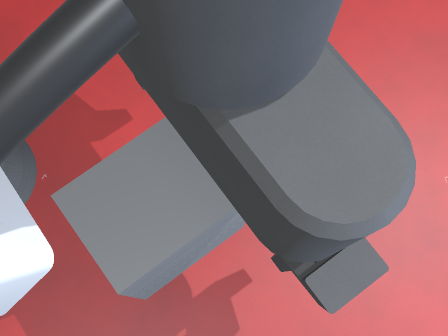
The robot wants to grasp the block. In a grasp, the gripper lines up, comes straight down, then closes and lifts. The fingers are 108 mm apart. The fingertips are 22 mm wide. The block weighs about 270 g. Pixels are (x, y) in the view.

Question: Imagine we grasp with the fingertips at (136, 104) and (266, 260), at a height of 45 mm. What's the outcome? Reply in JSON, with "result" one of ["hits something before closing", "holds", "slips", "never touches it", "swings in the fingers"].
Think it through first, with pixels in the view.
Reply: Way in: clear.
The fingers overlap it by 34 mm from their tips.
Width at the pads: 53 mm
Once gripped, the pads press on it head-on.
Weight: about 270 g
Center of mass: (161, 213), 30 mm horizontally from the middle of where it's gripped
The pads can hold that.
Answer: {"result": "holds"}
